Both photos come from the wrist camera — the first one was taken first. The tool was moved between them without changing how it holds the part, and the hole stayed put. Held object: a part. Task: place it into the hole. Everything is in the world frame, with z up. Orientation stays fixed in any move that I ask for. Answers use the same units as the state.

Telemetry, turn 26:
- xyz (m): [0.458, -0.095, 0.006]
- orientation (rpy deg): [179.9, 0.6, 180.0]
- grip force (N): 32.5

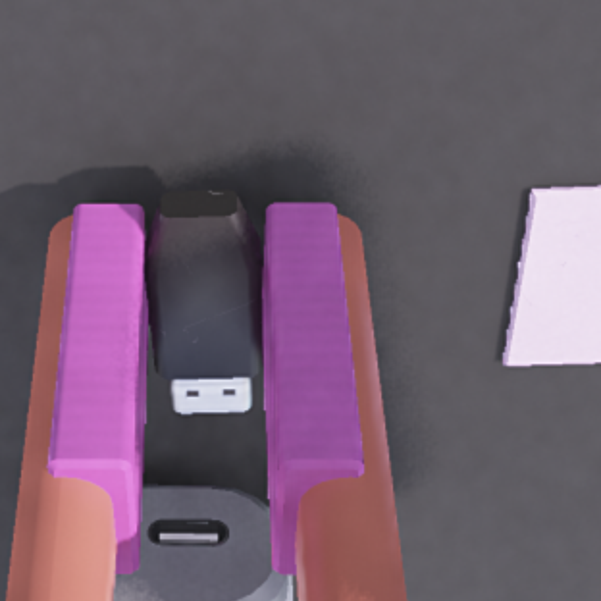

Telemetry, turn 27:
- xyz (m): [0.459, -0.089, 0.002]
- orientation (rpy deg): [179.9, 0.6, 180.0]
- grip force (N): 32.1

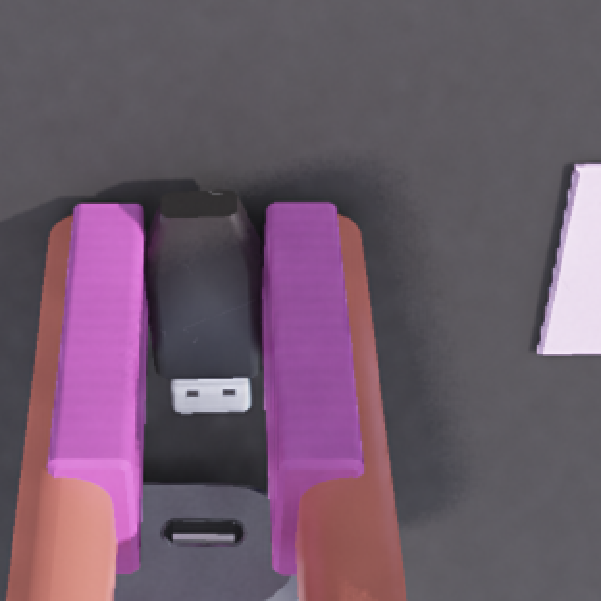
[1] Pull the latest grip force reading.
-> 32.1 N
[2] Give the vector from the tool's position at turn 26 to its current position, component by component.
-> [0.001, 0.006, -0.004]
